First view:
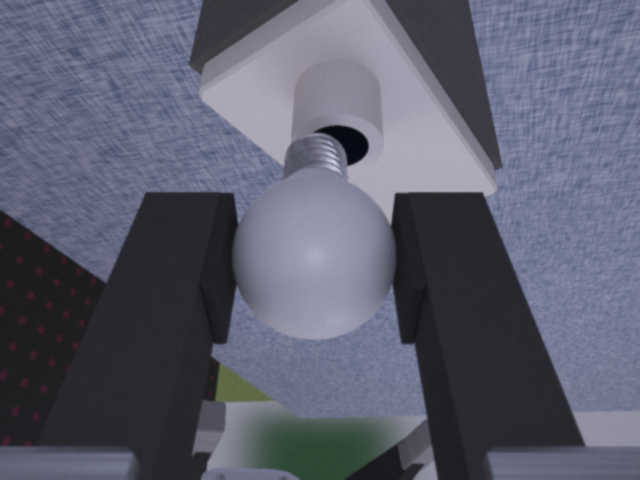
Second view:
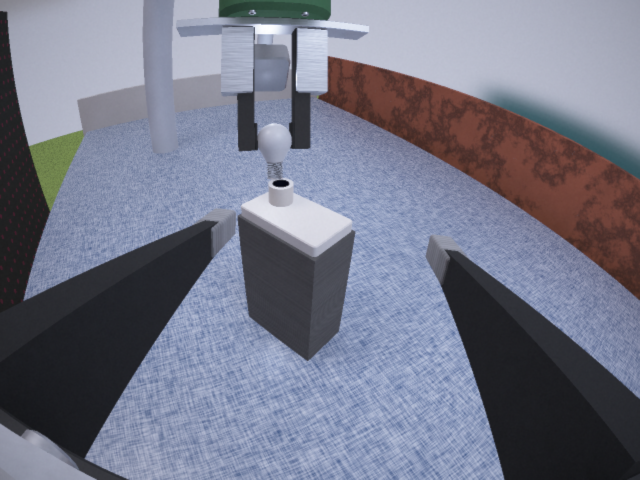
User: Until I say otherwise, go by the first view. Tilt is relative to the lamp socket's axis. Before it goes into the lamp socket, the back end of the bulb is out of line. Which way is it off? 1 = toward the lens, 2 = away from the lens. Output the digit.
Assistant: 1
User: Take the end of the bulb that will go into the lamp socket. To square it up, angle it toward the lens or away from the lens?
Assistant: Toward the lens
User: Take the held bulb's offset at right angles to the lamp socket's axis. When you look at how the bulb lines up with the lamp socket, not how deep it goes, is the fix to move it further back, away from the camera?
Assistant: Yes
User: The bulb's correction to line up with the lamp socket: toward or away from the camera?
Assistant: Away
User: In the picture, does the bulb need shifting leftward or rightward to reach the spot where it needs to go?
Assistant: It needs shifting rightward.
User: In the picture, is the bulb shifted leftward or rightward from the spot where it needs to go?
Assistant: It's shifted leftward.
